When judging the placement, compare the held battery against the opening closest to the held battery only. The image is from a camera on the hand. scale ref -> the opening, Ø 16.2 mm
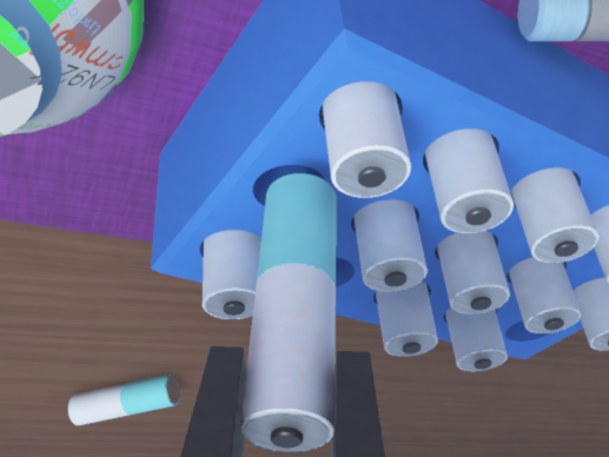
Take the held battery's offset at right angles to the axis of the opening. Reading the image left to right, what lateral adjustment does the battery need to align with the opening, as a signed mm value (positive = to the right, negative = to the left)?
-2 mm

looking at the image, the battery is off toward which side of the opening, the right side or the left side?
the right side

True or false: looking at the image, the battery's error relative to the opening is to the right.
True

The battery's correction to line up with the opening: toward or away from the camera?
Away

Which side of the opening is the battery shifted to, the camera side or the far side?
The camera side, 6 mm.

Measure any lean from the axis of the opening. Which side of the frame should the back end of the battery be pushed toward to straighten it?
Right

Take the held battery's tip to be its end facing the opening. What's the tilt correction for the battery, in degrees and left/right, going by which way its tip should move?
6.1° left

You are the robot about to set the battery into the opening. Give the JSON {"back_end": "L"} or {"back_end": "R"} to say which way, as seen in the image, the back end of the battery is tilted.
{"back_end": "L"}

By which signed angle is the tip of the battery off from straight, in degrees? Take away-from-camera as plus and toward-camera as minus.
+6.9°

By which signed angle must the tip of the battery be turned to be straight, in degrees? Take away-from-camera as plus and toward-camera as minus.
-6.9°

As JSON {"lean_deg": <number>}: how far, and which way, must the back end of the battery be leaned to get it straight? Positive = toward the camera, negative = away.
{"lean_deg": -6.9}
